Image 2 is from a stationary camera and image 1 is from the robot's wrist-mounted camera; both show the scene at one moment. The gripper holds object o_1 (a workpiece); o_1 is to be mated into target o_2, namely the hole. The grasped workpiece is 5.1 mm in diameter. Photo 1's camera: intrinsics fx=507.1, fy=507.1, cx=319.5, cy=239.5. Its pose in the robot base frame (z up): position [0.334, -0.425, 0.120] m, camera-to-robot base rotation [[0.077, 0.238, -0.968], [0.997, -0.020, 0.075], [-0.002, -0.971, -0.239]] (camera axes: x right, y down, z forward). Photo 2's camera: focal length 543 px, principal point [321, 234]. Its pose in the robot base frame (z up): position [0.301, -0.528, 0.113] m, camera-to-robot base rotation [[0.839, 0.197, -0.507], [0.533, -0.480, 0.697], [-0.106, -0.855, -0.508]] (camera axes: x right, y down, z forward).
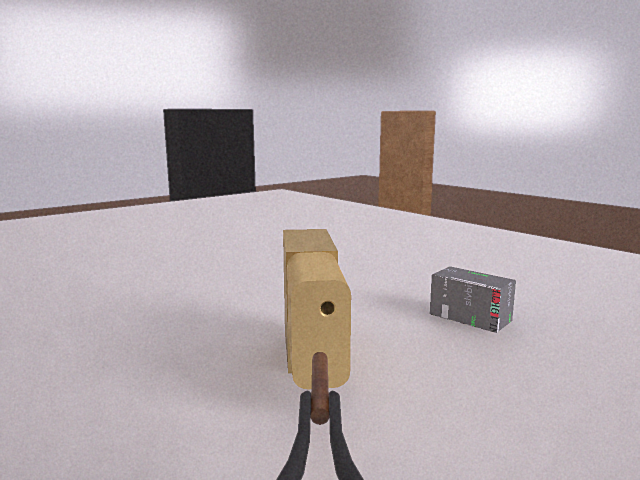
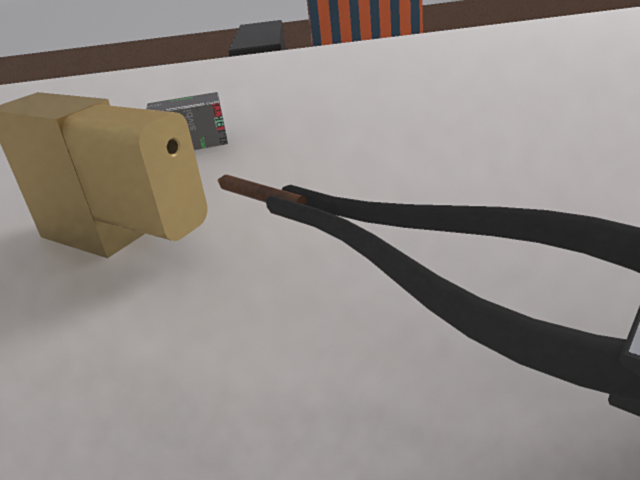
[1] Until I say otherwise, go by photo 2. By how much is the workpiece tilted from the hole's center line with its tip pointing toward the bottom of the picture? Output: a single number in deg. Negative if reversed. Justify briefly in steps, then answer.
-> Tip at [218, 180]
20 mm back along its center line: [263, 193]
If it were straight, that would be at [267, 188]
The difference has a component of 5.0 px toward the bottom of the picture
At about 3.23 px/mm, that's 5.0 / 3.23 = 1.5 mm
Its rear end leans asin(1.5 / 20) = 4° that way, so its tip points toward the top of the picture
Final answer: -4
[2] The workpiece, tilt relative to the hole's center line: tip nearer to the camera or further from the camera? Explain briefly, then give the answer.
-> If it were straight, the workpiece would be seen about 49° from end-on
It's seen about 45° from end-on
Its rear end leans 49 - 45 = 4° nearer to the camera, so its tip points further from the camera
Final answer: Further
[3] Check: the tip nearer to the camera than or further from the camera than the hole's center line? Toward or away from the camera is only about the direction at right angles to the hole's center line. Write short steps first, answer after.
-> Photo 2: tip at [218, 180], hole at [173, 147]
Photo 1: tip at [319, 354], hole at [327, 308]
Let g be the gap along the axis, d the offset away from photo 2's camera, and s the offset downward in photo 2
s ≈ 8.6 mm
In photo 2 it looks 15.4 mm out along the axis: 0.7 g + 0.72 d - 0.02 s = 15.4
In photo 1 it looks -7.1 mm across the axis (right is positive): 0.69 d - 0.72 s = -7.1
Solving: g = 23.6 mm, d = -1.3 mm
Final answer: Nearer
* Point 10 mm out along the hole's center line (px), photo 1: [331, 318]
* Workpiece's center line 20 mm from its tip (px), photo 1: [319, 386]
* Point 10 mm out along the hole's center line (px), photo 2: [194, 150]
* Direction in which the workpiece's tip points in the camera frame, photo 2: [-0.80, -0.26, 0.54]
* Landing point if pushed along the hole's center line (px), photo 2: [167, 170]
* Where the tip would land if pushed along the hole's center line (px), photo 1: [313, 325]
